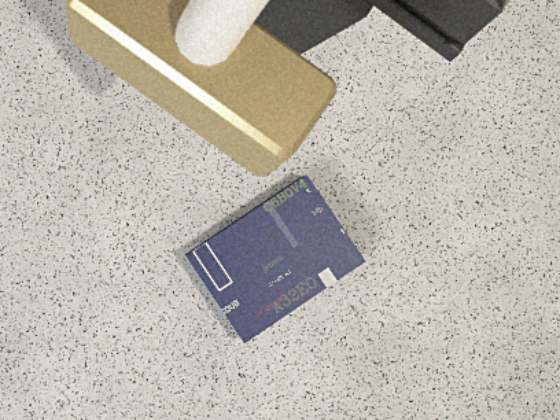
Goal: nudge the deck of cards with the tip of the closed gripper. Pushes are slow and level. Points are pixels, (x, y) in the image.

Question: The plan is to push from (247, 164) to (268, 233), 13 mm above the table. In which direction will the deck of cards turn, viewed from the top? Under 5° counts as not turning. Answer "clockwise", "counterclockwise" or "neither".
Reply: neither
